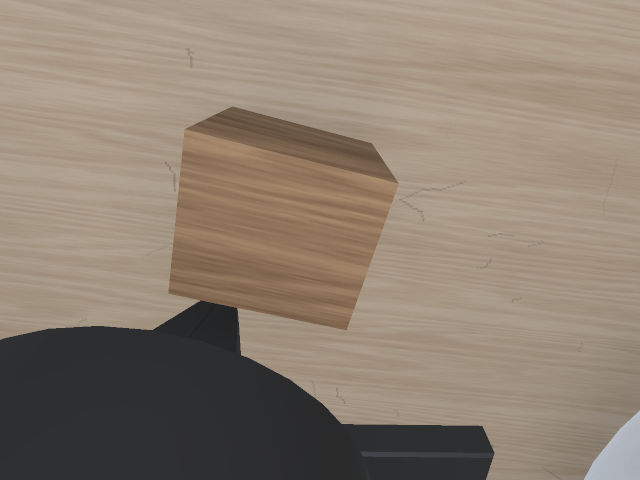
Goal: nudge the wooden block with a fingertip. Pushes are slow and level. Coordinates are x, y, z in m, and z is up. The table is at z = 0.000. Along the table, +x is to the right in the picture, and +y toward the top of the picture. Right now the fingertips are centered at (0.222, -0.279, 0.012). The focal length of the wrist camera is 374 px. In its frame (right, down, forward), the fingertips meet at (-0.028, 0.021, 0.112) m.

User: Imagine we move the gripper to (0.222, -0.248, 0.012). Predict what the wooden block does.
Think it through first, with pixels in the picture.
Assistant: The push goes from (225, 309) to (213, 210).
In the picture, it goes mostly up.
The center of mass is at (284, 208). Projected to the push's height, it's at (286, 198).
The push's line passes left of the center of mass.
Pushing up, left of the center of mass, turns it clockwise.
Answer: It slides, and turns clockwise by about 40° (seen from above).
